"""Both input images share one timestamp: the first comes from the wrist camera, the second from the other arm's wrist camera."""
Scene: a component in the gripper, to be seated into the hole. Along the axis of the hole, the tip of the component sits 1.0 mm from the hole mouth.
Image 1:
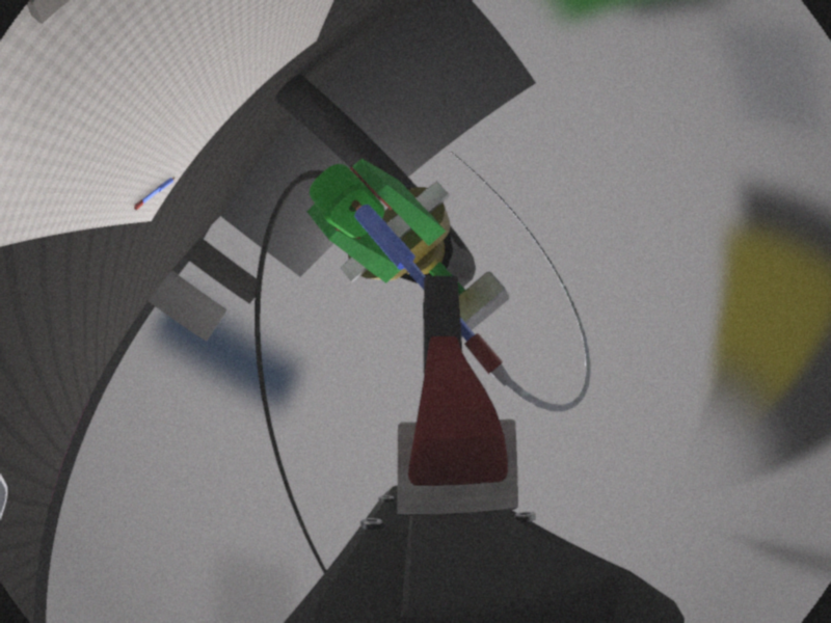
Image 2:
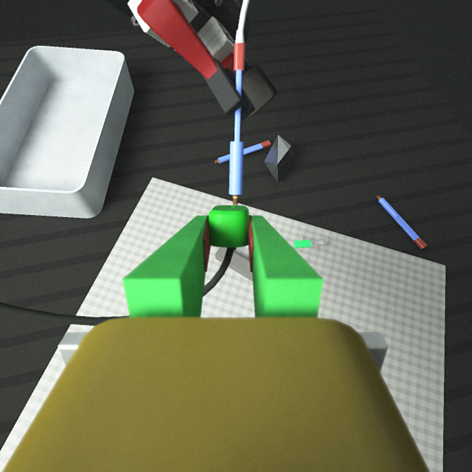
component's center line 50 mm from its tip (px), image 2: (238, 105)
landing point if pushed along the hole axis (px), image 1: (353, 201)
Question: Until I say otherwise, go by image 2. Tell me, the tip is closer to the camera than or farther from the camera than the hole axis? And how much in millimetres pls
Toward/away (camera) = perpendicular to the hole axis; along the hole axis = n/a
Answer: farther, 2.4 mm
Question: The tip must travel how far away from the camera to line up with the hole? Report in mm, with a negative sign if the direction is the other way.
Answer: -2.4
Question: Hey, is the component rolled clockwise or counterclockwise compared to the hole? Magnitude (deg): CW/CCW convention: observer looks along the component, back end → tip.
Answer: Unclear from this view: somewhere between 2° clockwise and 34° counterclockwise. A closer look or another angle would help.
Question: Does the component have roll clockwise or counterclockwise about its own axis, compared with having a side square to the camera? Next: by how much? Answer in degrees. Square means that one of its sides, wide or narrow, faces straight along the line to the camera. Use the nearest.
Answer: Unclear from this view: probably between 53° clockwise and 10° counterclockwise. I'd look again from closer, or from another side.
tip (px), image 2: (235, 204)
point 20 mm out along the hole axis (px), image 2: (231, 168)
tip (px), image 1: (355, 203)
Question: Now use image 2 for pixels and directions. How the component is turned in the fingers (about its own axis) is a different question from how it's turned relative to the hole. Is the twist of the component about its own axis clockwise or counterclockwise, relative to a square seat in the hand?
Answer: counterclockwise
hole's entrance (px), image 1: (353, 207)
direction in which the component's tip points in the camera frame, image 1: [-0.61, -0.75, 0.27]
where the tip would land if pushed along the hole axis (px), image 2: (235, 206)
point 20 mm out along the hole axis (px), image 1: (380, 241)
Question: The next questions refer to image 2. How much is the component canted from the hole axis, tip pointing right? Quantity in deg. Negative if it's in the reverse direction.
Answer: -1
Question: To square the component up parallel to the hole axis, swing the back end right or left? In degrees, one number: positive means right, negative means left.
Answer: -1
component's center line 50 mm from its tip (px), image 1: (439, 301)
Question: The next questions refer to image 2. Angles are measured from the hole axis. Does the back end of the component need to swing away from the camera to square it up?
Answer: Yes
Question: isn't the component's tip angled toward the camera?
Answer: no
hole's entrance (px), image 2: (231, 206)
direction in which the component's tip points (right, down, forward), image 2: [-0.03, 0.97, 0.25]
